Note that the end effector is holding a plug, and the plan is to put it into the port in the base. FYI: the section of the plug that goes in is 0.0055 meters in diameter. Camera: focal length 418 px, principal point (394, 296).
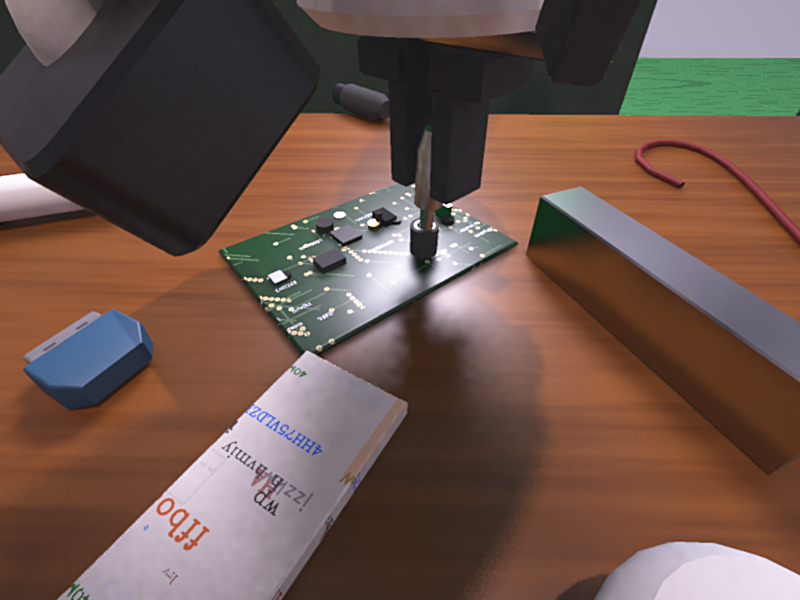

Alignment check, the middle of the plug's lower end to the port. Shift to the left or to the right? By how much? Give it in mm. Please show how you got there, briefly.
Tip at (426, 228), port at (424, 225)
Gap along the axis ≈ 0.2 mm
Pushed straight in, it lands at (425, 228)
Its miss has a component of 1.5 px to the right
Scale that way ≈ 2.58 px/mm
Offset = 1.5 / 2.58 = 0.6 mm
Answer: 0.6 mm left
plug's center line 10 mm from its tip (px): (428, 205)
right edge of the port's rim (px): (432, 225)
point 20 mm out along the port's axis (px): (427, 177)
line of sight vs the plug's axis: 56 deg
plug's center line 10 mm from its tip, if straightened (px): (427, 204)
